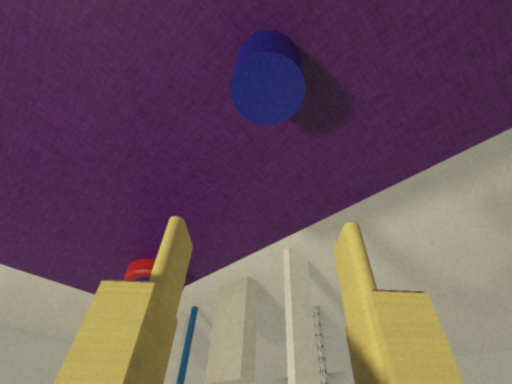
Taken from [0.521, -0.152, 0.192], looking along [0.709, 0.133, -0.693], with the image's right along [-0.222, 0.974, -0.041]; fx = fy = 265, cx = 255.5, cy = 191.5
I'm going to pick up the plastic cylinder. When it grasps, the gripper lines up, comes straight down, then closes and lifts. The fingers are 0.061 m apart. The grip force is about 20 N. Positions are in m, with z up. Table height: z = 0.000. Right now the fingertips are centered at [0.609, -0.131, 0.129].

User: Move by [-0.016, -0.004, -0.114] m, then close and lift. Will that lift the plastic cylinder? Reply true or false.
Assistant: true

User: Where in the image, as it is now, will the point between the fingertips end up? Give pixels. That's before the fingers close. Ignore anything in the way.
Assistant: [267, 78]

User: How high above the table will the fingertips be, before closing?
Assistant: 0.015 m
